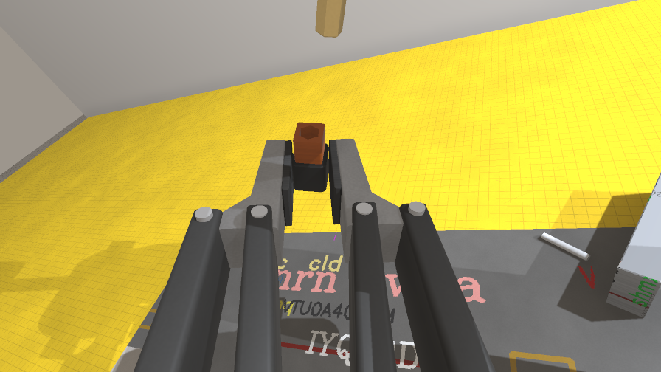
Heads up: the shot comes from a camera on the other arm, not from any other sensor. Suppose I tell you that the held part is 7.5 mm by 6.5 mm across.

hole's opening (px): (309, 132)
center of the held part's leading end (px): (328, 32)
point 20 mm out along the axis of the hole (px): (306, 81)
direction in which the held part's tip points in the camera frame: [-0.11, 0.67, 0.74]
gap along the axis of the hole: 35.2 mm
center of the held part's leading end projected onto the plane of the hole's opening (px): (328, 133)
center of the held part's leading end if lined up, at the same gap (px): (303, 31)
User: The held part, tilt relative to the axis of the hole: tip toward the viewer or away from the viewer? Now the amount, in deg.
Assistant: 1° away
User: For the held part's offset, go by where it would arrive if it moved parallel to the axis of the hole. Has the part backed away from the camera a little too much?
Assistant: No
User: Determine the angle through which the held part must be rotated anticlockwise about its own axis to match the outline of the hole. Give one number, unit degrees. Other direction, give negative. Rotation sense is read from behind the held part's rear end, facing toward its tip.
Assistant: +16
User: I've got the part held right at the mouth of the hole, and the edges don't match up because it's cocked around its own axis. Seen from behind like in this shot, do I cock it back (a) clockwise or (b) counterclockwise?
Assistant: b
